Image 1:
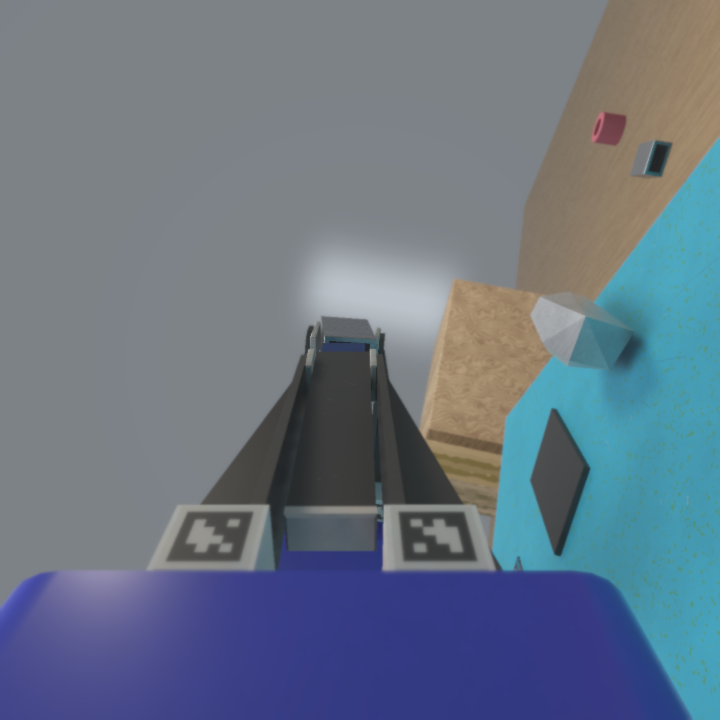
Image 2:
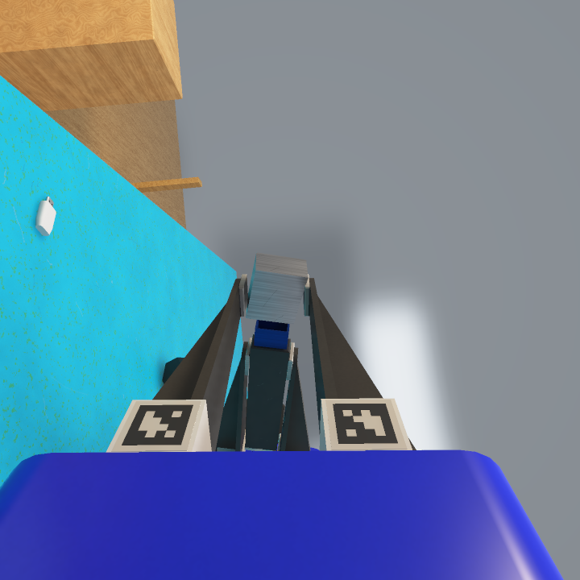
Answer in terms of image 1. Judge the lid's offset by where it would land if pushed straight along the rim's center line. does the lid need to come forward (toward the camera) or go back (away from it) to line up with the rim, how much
forward, 5.1 mm
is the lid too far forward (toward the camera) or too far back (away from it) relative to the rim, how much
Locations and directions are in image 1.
too far back, 5.1 mm
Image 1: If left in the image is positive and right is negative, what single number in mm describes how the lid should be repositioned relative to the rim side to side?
+2.0 mm
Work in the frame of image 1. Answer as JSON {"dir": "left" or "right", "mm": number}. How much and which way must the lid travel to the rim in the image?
{"dir": "left", "mm": 2.0}
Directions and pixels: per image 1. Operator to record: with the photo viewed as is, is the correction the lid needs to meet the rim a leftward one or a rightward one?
Leftward
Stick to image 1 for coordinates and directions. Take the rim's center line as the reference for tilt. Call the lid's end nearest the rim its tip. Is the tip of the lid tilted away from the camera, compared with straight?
No
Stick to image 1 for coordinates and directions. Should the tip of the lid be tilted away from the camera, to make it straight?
Yes
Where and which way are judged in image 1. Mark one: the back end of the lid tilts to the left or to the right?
left
